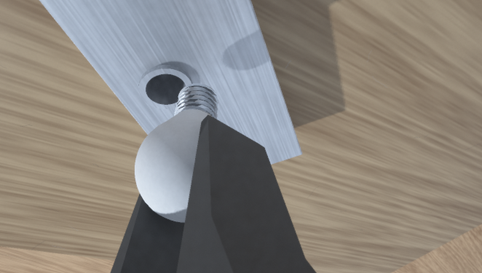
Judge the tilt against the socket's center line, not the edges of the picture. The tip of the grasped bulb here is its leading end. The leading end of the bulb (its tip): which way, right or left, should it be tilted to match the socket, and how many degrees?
Left, 10°
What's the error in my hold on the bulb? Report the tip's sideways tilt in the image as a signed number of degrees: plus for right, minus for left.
10°
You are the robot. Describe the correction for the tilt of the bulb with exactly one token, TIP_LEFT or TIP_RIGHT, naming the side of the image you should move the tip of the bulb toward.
TIP_LEFT
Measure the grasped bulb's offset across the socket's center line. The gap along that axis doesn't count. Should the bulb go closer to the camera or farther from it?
Farther
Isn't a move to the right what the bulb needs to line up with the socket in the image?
No
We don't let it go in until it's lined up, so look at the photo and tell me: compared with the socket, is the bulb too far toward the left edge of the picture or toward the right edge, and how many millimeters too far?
Toward the right edge, 9 mm
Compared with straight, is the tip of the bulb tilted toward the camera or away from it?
The tip is tilted 3° away from the camera.
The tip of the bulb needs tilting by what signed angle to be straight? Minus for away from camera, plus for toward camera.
+3°
